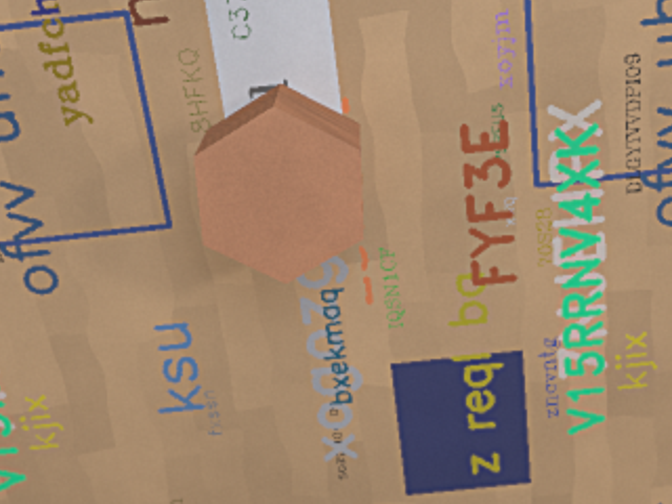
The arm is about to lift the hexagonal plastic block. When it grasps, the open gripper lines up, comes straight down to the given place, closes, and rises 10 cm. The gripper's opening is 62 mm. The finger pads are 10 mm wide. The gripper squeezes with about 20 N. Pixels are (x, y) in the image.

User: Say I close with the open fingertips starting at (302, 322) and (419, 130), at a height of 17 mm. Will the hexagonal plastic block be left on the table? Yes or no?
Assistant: Yes
